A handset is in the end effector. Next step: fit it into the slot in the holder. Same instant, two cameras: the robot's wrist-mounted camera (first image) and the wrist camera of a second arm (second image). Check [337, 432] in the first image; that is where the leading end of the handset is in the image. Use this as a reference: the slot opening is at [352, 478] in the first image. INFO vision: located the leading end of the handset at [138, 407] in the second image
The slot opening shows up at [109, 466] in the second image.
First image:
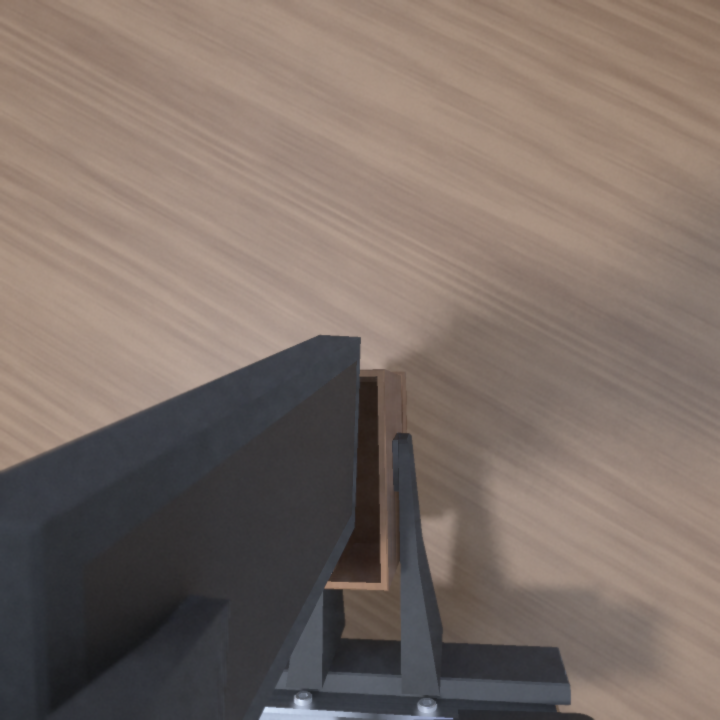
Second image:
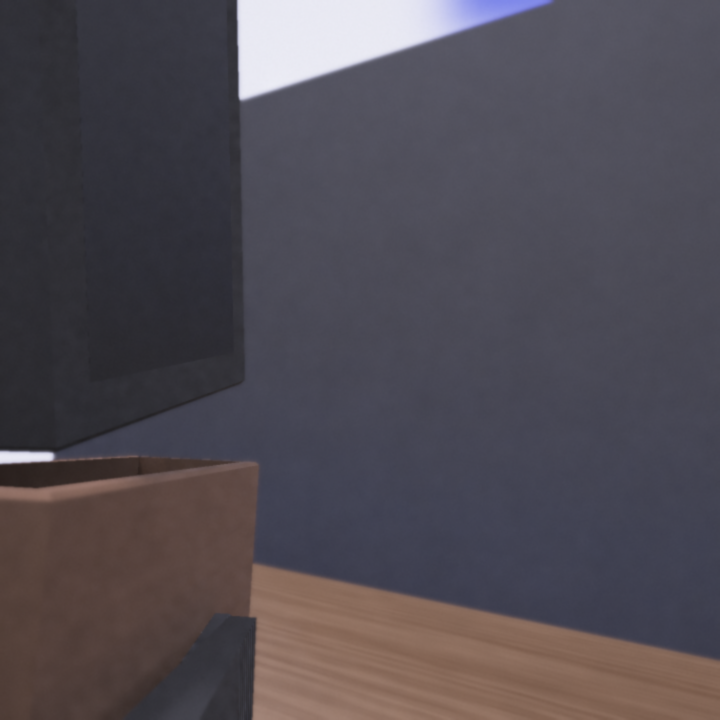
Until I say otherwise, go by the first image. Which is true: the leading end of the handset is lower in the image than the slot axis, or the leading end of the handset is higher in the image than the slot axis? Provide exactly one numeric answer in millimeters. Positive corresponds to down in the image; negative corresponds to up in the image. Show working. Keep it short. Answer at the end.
Leading end at [337, 432], slot at [352, 478]
Gap along the axis ≈ 6.1 mm
Pushed straight in, it lands at [342, 430]
Its miss has a component of 47.4 px up in the image
Scale that way ≈ 3.93 px/mm
Offset = 47.4 / 3.93 = 12.1 mm
So: -12.1
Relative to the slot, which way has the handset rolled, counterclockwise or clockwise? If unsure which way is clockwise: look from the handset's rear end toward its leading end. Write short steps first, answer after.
Across its leading end, its midline runs from [320, 430] to [355, 433]
Matched to the slot, that would run from [320, 432] to [355, 432]
So it's rolled about 5° clockwise
So: clockwise
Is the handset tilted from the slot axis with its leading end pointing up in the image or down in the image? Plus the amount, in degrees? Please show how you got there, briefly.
Leading end at [337, 432]
50 mm back along its center line: [275, 502]
If it were straight, that would be at [285, 445]
The difference has a component of 58.3 px down in the image
At about 5.79 px/mm, that's 58.3 / 5.79 = 10.1 mm
Its rear end leans asin(10.1 / 50) = 12° that way, so its leading end points up in the image
So: 12° up
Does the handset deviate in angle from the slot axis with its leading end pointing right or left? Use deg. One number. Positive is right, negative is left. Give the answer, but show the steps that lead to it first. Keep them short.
Leading end at [337, 432]
50 mm back along its center line: [275, 502]
If it were straight, that would be at [285, 445]
The difference has a component of 11.0 px left
At about 5.56 px/mm, that's 11.0 / 5.56 = 2.0 mm
Its rear end leans asin(2.0 / 50) = 2° that way, so its leading end points right
So: 2
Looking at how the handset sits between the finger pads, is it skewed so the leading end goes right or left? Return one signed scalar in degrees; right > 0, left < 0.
7
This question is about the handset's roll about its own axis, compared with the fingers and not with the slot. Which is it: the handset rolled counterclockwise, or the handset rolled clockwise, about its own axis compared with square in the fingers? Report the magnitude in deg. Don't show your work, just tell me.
1° counterclockwise
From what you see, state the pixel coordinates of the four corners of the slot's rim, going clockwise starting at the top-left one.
[323, 377], [377, 376], [381, 583], [326, 581]
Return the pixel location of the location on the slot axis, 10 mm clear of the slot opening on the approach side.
[345, 483]
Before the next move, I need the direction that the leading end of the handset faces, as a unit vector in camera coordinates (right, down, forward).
[0.19, -0.14, 0.97]
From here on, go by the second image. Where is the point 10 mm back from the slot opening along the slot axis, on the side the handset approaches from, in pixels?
[119, 360]
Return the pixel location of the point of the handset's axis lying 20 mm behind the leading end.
[132, 229]
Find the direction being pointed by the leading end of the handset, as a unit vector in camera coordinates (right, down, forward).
[0.01, 1.00, 0.08]
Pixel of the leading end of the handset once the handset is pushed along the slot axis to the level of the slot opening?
[133, 461]
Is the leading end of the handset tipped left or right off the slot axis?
right
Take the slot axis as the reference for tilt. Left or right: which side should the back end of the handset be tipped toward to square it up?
Right
